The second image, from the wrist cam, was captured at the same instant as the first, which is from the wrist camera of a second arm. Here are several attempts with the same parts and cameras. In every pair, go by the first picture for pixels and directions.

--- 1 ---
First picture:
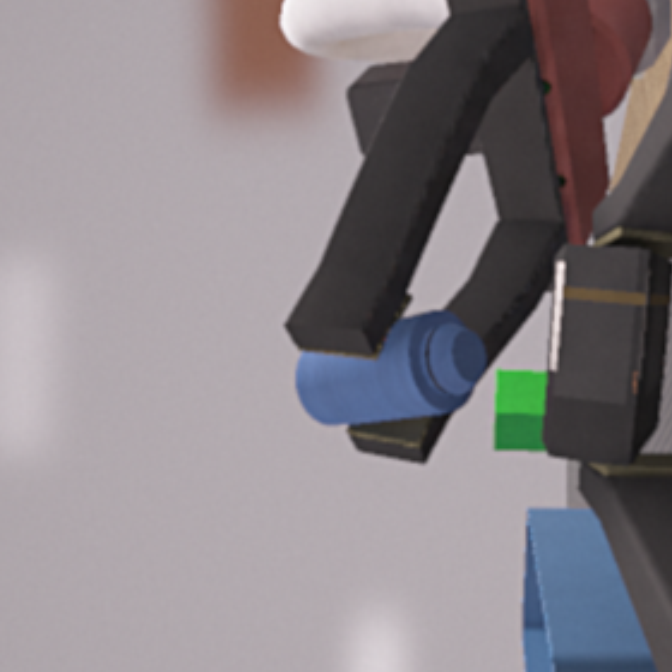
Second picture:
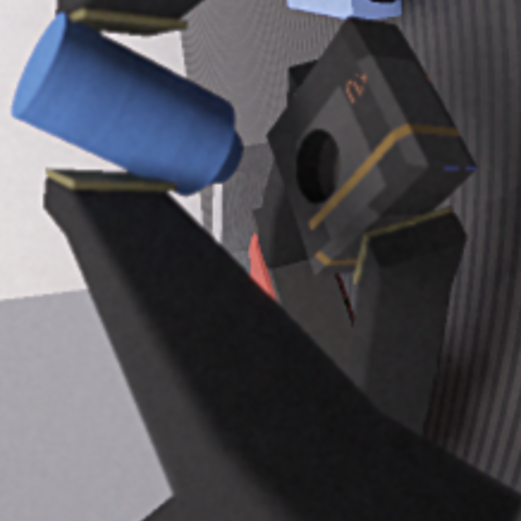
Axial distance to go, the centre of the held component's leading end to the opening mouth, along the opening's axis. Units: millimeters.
17.2 mm

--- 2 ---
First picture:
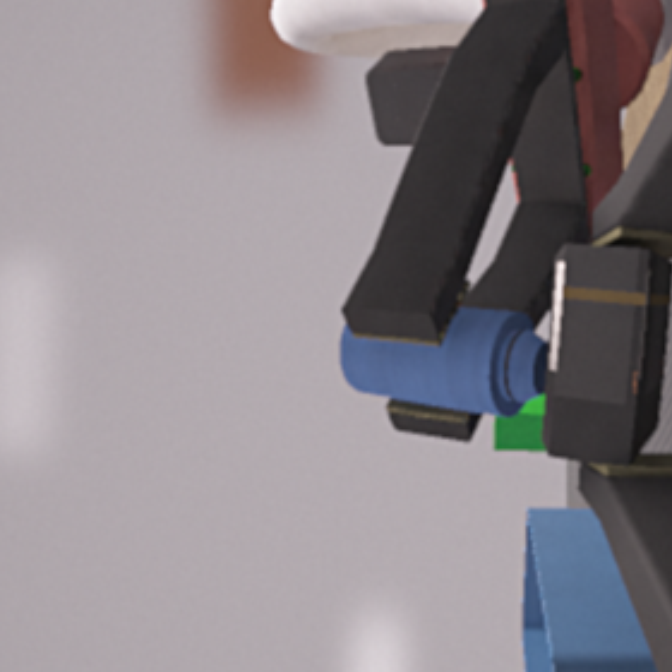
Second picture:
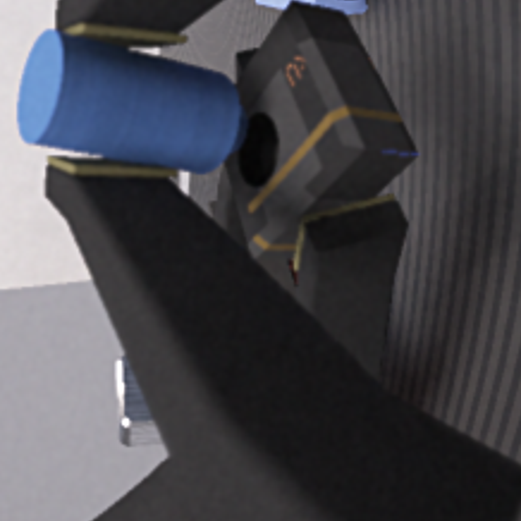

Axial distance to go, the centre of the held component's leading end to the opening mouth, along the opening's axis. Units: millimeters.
3.6 mm

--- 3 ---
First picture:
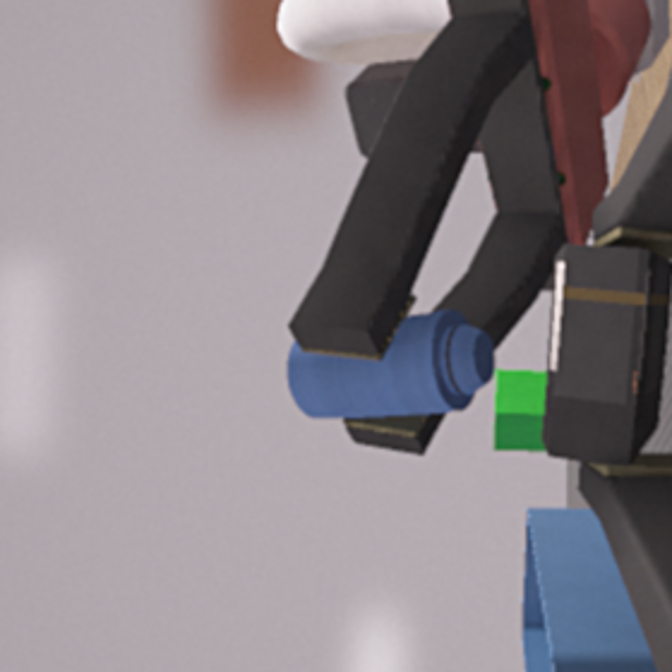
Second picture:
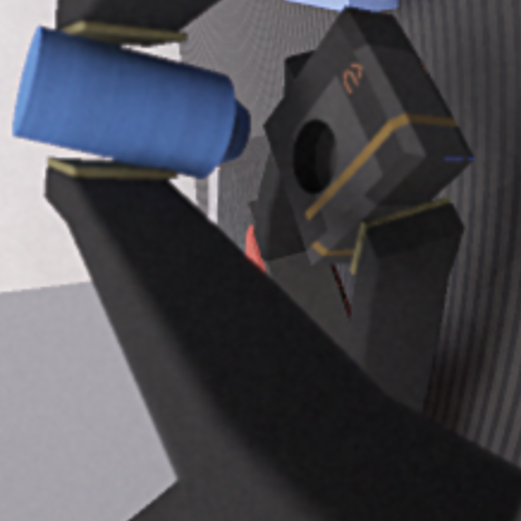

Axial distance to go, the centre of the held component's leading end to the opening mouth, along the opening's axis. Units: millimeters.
15.8 mm
